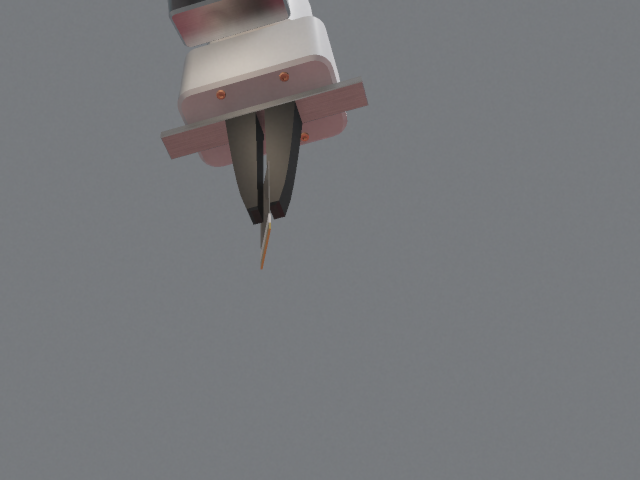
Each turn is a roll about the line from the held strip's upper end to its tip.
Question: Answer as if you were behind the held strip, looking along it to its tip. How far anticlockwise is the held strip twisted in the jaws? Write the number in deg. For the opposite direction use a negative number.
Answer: 27
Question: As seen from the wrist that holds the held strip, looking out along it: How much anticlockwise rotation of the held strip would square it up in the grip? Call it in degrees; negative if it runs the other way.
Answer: -27
